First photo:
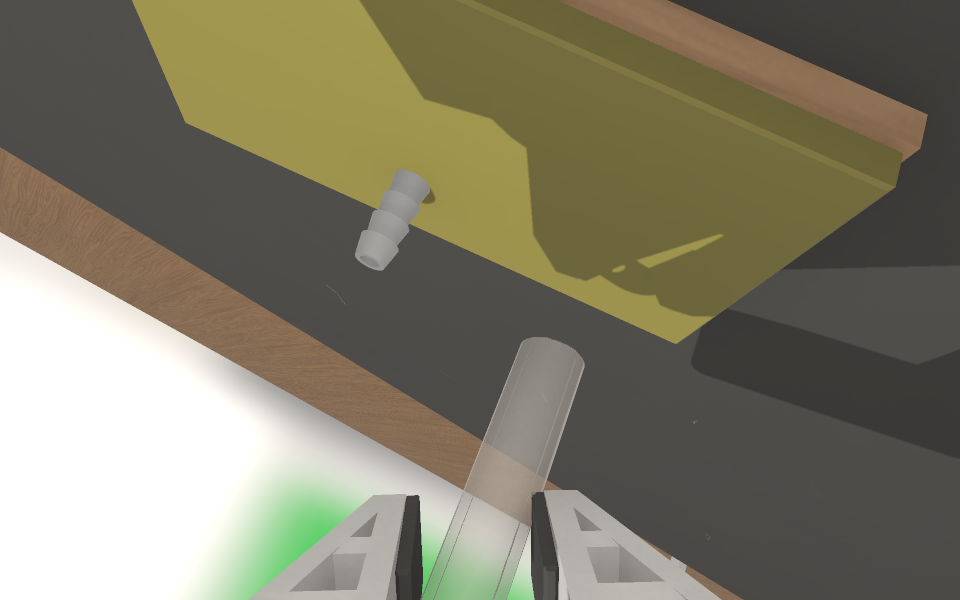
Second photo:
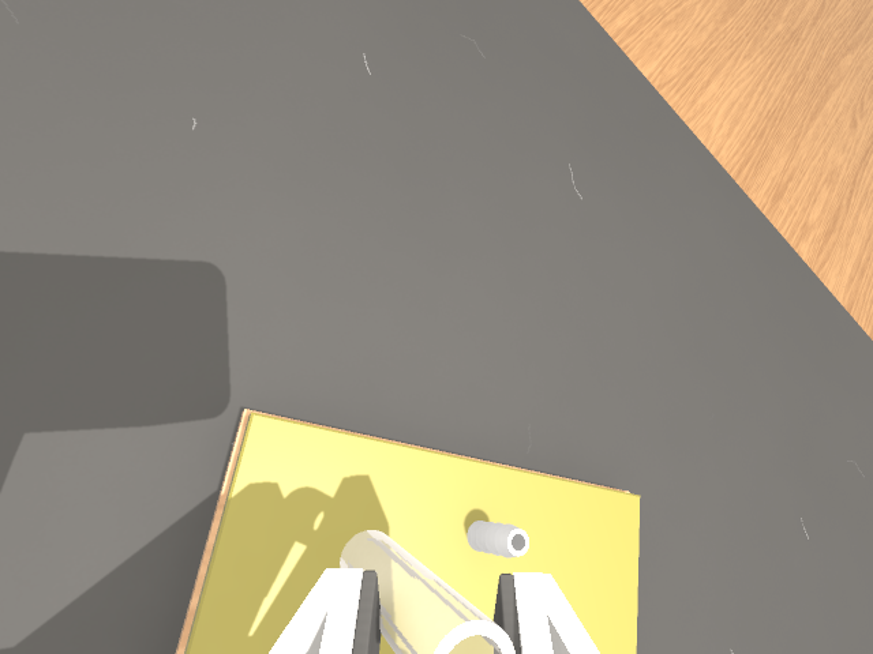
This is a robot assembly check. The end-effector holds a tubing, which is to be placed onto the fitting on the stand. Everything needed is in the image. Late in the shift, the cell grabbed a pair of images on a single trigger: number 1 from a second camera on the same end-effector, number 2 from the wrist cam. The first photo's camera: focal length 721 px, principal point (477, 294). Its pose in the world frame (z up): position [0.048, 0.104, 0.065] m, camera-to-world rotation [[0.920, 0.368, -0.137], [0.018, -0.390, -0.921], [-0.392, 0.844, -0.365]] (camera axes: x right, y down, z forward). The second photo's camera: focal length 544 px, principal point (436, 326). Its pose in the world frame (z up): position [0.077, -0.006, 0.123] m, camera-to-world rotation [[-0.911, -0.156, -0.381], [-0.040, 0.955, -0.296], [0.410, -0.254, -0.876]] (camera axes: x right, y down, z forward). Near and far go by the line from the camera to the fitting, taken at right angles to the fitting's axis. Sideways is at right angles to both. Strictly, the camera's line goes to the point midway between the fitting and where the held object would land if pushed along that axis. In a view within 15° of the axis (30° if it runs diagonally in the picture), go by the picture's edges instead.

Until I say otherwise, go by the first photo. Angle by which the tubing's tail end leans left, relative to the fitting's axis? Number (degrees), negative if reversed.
-1

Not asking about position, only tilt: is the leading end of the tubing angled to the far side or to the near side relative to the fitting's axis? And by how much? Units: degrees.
Far side, 8°

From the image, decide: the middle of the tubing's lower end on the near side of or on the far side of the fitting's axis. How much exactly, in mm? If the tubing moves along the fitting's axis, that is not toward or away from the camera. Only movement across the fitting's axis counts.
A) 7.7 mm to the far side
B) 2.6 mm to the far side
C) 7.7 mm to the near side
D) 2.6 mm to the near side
C
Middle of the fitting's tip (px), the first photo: (369, 261)
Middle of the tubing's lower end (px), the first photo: (552, 354)
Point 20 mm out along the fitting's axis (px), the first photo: (307, 375)
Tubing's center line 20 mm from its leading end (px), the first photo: (506, 482)
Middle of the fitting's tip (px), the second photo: (518, 542)
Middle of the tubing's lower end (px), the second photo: (368, 559)
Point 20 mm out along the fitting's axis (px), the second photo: (584, 553)
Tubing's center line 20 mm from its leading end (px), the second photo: (406, 601)
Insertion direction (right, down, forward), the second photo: [-0.41, 0.25, 0.88]
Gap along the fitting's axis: 3.7 mm
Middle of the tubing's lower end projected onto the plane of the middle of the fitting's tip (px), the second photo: (361, 557)
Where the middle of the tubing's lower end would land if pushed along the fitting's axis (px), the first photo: (561, 332)

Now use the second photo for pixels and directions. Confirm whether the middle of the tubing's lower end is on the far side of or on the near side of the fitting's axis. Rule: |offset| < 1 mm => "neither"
Near side

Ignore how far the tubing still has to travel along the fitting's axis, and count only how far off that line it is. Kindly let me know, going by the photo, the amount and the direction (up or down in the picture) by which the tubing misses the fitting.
Down, 8.8 mm

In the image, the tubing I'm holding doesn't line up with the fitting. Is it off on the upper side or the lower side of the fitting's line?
lower
